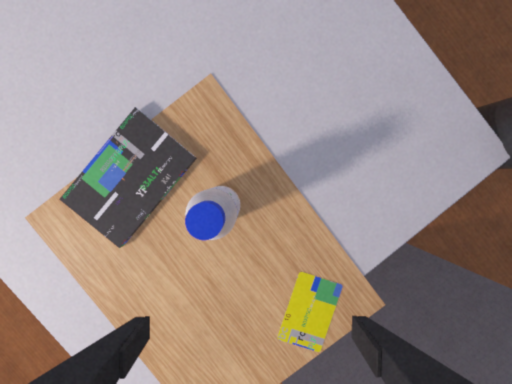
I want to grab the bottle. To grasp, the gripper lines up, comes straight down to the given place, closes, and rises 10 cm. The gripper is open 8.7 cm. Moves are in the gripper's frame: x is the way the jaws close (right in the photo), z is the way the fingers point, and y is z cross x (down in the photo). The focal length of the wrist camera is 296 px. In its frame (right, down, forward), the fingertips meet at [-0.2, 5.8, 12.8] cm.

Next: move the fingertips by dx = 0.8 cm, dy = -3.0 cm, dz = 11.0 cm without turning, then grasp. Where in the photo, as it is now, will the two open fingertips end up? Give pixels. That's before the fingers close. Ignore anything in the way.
[207, 219] and [316, 219]

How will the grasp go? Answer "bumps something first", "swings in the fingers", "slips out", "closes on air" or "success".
bumps something first

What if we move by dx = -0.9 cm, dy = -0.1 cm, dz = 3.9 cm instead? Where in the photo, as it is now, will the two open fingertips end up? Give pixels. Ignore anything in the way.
[157, 289] and [312, 288]

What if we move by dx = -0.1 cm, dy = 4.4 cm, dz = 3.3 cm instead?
[170, 373] and [328, 372]

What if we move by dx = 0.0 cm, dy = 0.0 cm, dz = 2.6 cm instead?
[167, 301] and [334, 301]

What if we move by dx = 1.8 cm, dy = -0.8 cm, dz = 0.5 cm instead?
[194, 304] and [388, 304]

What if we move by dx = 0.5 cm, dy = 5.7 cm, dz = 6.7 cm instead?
[193, 359] and [323, 358]
